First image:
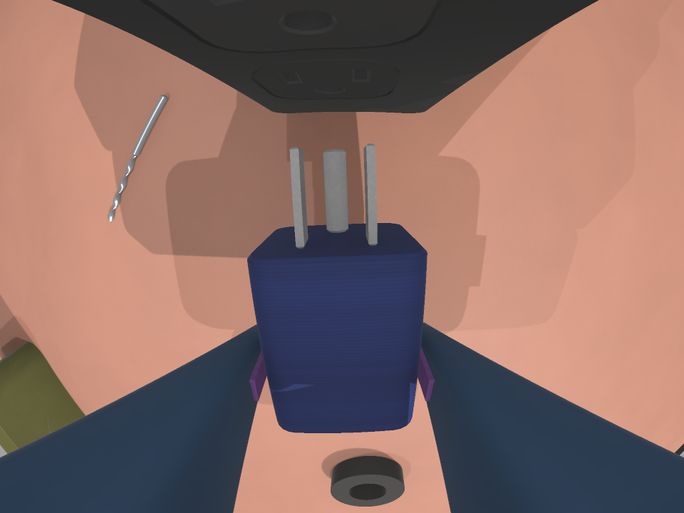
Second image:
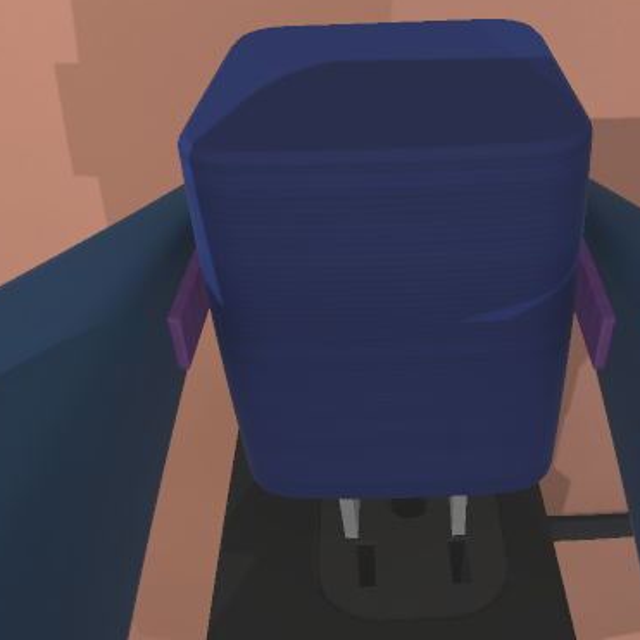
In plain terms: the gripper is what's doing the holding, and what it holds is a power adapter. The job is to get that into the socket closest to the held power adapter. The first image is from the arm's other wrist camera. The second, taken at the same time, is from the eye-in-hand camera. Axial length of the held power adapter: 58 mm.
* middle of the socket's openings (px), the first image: (328, 83)
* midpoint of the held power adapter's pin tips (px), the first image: (333, 148)
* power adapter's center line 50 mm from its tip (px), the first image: (343, 369)
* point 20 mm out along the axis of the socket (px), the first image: (328, 182)
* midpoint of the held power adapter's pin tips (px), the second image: (404, 486)
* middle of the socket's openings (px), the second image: (410, 533)
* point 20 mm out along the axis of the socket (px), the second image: (413, 450)
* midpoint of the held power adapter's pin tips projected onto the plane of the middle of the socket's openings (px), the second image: (403, 538)
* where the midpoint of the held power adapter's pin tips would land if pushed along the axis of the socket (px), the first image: (333, 82)
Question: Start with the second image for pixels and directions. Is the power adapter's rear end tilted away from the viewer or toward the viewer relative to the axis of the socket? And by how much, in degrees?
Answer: toward, 1 degree
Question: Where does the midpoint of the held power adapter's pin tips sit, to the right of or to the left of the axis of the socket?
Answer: left
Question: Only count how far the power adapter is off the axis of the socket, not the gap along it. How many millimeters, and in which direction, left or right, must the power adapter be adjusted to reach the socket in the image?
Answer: 1.1 mm, right
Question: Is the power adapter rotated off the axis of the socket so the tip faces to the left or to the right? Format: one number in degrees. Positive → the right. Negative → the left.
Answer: 2
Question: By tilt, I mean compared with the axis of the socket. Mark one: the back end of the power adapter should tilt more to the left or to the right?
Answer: right
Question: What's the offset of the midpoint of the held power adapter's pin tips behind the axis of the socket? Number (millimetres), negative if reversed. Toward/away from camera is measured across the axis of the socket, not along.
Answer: -1.0
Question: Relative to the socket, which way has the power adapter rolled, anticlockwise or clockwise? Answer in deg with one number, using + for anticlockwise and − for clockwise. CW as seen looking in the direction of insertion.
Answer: -2
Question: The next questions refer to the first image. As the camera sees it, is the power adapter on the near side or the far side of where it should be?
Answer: the near side
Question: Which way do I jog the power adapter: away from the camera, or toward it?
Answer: away
